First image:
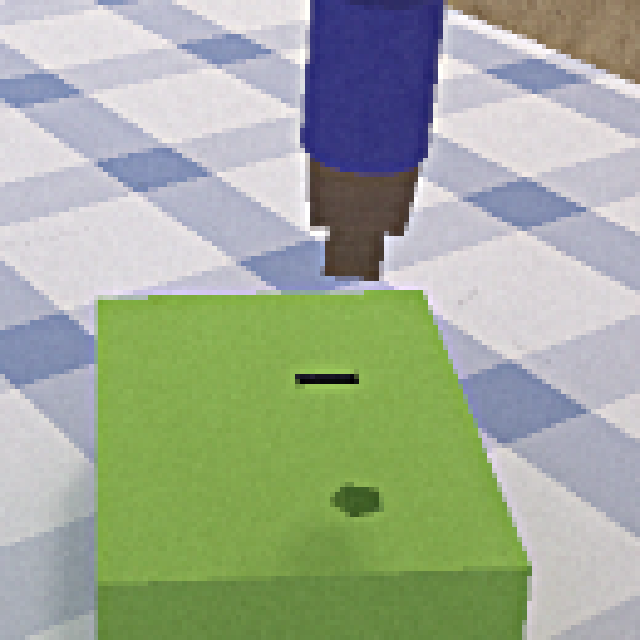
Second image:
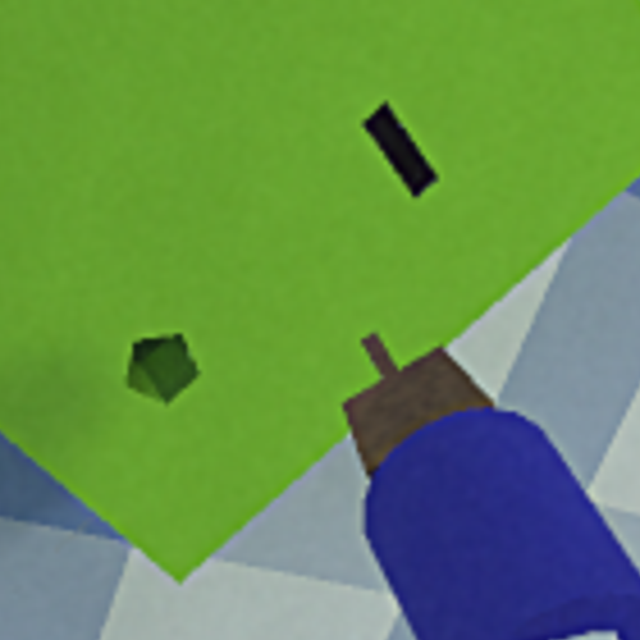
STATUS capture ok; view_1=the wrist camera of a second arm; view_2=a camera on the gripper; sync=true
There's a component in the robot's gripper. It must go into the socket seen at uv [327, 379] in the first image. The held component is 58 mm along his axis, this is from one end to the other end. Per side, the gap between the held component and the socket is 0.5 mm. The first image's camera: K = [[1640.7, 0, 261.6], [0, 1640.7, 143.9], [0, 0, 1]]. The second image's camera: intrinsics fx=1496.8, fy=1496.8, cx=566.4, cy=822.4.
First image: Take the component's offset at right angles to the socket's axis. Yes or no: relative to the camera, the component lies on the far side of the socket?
No

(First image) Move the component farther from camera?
Yes

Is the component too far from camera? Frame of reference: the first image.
No

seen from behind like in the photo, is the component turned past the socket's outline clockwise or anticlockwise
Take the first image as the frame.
clockwise

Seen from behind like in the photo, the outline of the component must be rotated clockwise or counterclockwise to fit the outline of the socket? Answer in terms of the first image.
counterclockwise

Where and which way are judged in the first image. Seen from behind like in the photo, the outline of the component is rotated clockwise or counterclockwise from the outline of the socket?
clockwise

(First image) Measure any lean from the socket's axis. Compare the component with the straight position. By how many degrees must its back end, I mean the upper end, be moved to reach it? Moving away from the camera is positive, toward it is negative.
+5.7°

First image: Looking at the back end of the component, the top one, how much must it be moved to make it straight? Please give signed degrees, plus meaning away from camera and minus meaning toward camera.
+5.7°

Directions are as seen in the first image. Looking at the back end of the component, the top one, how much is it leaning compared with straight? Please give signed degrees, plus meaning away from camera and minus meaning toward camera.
-5.7°

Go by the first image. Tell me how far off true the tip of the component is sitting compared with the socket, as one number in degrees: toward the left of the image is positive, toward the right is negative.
2.2°

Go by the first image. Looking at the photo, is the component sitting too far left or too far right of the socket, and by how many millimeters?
Too far right, 2.5 mm

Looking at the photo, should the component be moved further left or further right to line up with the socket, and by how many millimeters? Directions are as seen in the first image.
Further left, 2.5 mm
